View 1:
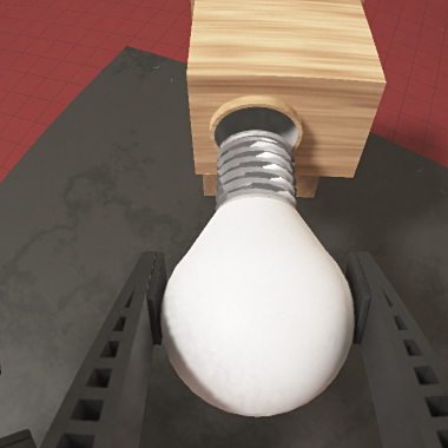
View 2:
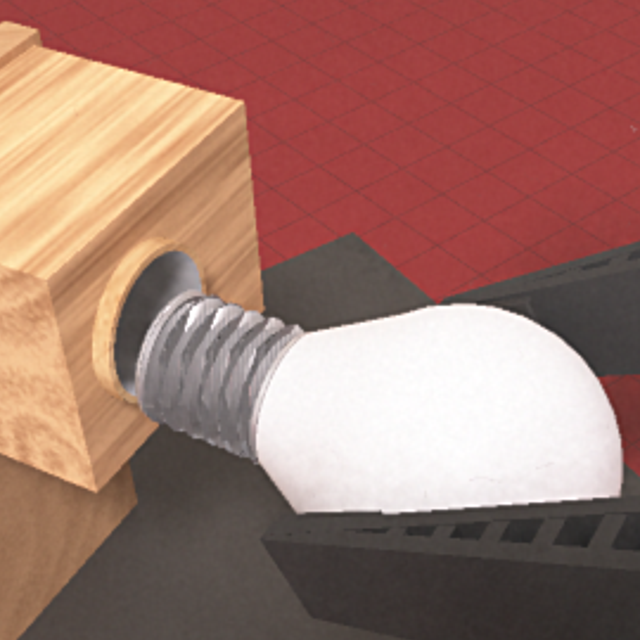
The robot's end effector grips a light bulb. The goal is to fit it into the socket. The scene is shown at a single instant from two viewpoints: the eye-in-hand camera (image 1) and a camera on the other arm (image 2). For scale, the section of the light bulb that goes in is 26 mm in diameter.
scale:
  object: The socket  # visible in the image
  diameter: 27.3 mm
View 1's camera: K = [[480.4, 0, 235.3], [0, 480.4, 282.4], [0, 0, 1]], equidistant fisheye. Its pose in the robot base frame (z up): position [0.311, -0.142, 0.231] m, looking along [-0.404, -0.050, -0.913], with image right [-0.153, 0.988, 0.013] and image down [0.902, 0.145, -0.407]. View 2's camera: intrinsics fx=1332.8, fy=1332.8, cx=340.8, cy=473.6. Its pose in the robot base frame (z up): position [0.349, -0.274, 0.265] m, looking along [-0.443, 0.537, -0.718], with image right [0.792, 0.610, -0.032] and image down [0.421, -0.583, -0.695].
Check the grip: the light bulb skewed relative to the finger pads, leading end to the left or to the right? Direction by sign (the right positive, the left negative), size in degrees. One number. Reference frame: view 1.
0

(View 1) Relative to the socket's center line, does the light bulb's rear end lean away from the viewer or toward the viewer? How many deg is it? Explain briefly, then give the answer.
If it were straight, the light bulb would be seen about 50° from end-on
It's seen about 52° from end-on
Its rear end leans 52 - 50 = 2° away from the viewer, so its leading end points toward the viewer
=> 2° away

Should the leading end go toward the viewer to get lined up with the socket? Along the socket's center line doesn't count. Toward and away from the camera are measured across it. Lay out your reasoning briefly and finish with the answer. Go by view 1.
View 1: leading end at x=255, y=152, socket at x=256, y=135
View 2: leading end at x=172, y=354, socket at x=159, y=324
Let g be the gap along the axis, d the offset away from view 1's camera, and s the offset to the right in view 1
s ≈ -0.3 mm
In view 1 it looks 5.7 mm out along the axis: 0.75 g + 0.66 d = 5.7
In view 2 it looks 4.4 mm across the axis (down is positive): 0.64 d - 0.77 s = 4.4
Solving: g = 1.9 mm, d = 6.5 mm
=> yes

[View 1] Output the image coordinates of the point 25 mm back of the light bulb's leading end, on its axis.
x=256, y=216

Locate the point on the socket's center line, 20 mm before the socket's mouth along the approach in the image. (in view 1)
x=257, y=185

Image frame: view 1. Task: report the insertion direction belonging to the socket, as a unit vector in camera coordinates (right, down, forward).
[0.00, -0.91, 0.41]

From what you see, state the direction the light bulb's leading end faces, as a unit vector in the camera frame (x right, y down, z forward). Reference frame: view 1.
[0.01, -0.93, 0.38]

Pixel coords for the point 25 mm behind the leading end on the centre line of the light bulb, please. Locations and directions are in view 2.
x=290, y=399

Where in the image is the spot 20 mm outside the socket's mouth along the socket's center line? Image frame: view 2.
x=254, y=357

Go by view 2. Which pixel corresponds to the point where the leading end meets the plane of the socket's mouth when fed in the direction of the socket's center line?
x=164, y=351

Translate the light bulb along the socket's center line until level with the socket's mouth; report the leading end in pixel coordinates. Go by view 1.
x=255, y=148

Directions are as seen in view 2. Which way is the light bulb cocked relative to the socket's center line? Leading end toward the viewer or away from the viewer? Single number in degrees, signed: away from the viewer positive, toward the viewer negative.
-1
